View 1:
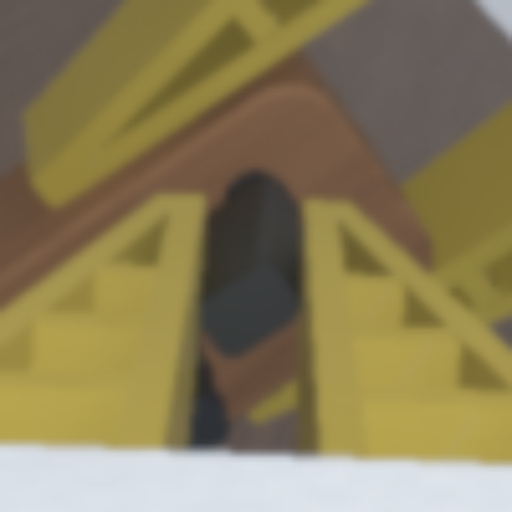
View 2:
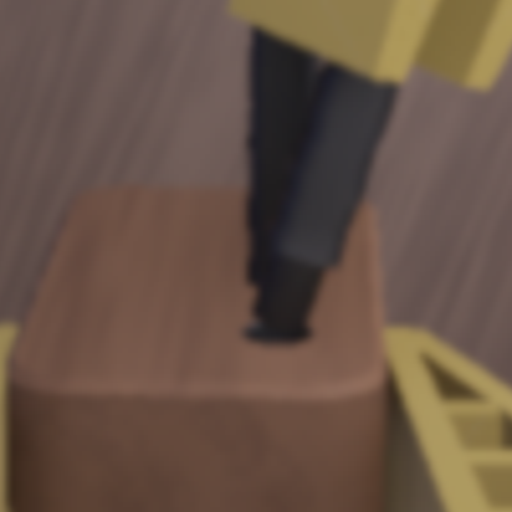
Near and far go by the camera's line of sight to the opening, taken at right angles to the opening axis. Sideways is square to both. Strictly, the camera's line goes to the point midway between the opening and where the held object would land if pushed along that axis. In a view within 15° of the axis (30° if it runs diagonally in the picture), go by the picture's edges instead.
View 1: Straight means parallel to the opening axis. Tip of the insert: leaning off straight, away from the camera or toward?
Away
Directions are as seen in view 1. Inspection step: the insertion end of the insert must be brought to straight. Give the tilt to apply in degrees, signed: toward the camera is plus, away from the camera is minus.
16.2°
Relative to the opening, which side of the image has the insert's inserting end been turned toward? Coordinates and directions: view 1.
Right
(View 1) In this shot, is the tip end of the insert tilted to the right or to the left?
It's tilted to the right.
